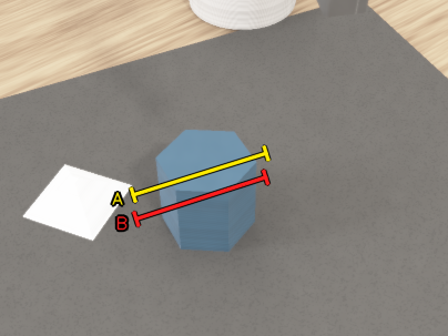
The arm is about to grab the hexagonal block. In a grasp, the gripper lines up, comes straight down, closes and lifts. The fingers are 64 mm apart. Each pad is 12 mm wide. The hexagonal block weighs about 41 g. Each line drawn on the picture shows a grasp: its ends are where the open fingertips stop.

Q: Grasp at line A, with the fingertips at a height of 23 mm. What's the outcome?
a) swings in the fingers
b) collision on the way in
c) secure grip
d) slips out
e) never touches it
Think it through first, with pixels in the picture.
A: Open fingertips: (133, 194) and (266, 153)
Way in: clear.
The fingers overlap it by 15 mm from their tips.
Width at the pads: 36 mm
Once gripped, the pads press on it head-on.
Weight: about 41 g
Center of mass: (207, 190), 8 mm horizontally from the middle of where it's gripped
The pads can hold that.
Answer: c
